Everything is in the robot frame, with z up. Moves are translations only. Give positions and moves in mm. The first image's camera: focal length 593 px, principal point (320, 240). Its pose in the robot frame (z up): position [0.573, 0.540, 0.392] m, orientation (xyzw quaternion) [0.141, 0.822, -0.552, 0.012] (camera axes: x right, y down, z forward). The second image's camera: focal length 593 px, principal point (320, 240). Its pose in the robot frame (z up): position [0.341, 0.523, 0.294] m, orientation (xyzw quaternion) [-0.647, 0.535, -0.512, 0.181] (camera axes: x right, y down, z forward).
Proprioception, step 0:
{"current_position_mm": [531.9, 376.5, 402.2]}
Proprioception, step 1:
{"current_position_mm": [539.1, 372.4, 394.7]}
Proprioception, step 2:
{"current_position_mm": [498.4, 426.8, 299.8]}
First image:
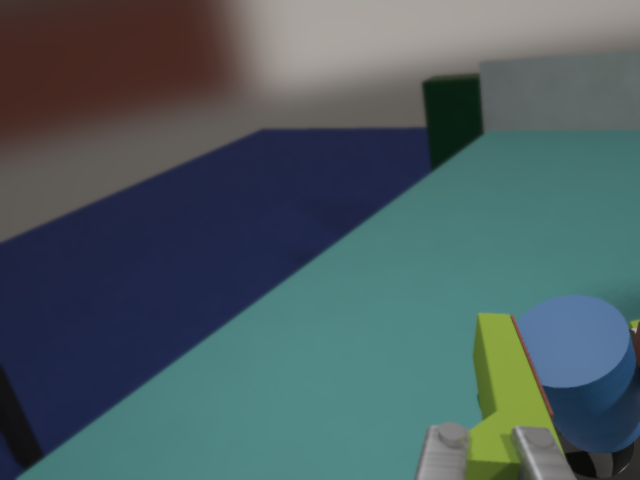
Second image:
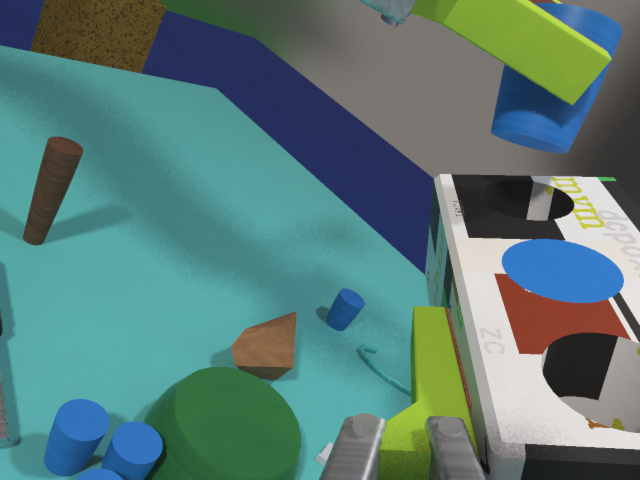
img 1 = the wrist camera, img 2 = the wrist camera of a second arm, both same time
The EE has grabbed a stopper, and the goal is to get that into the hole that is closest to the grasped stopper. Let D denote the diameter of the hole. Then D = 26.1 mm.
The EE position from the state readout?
[498.4, 426.8, 299.8]

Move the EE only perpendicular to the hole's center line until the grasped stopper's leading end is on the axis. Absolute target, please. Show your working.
Now at [498.4, 426.8, 299.8]
Move by [-2.5, -1.2, 0.6]
x: 498.4 - 2.5 = 495.9
y: 426.8 - 1.2 = 425.6
z: 299.8 + 0.6 = 300.4
Answer: [495.9, 425.6, 300.4]

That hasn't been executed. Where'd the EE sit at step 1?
[539.1, 372.4, 394.7]

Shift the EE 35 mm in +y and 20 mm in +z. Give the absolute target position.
[498.4, 461.8, 319.8]
